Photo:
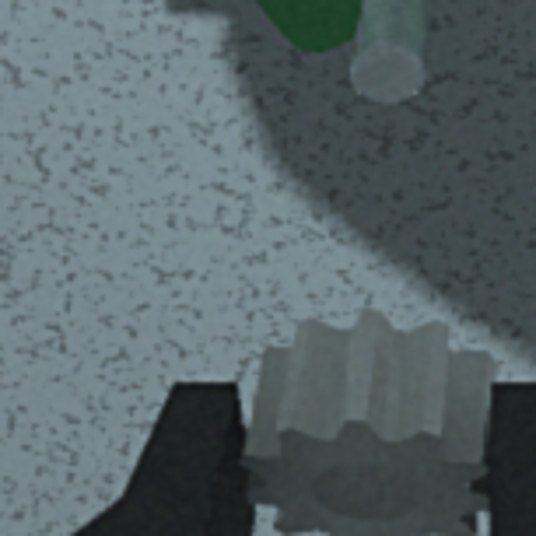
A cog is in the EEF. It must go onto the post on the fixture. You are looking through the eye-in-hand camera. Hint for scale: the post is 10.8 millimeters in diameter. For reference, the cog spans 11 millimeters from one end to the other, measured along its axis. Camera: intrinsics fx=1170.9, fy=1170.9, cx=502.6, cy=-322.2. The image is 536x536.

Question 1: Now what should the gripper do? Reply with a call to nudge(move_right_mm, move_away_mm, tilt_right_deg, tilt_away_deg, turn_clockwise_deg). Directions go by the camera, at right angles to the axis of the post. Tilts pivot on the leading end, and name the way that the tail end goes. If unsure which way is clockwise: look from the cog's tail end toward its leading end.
nudge(-3.6, 0.2, 1, -7, 0)
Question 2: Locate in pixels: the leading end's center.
(381, 382)
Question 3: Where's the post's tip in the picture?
(387, 77)
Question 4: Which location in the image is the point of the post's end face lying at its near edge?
(390, 51)
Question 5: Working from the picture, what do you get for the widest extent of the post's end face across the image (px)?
66
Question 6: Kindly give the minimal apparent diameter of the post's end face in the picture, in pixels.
51
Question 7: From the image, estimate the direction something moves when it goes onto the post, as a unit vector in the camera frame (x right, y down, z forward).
[0.00, -0.40, 0.92]
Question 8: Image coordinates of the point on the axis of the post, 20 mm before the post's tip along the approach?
(373, 189)
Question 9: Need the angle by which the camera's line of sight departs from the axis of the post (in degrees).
42.5
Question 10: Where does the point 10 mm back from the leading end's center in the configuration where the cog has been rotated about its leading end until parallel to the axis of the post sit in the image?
(372, 477)
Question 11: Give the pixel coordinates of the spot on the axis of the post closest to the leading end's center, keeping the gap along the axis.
(348, 380)
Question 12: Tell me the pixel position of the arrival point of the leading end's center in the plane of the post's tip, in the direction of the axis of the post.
(412, 78)
